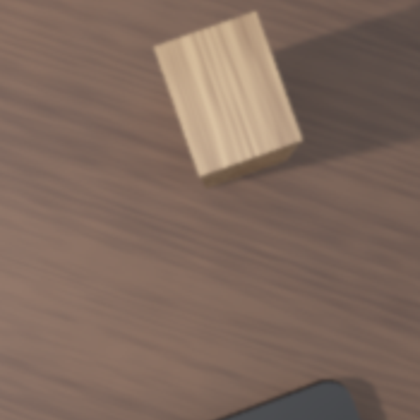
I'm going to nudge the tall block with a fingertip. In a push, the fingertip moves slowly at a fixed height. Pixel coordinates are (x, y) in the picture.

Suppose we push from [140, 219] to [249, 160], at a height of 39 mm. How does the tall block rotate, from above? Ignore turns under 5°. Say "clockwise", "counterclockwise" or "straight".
counterclockwise
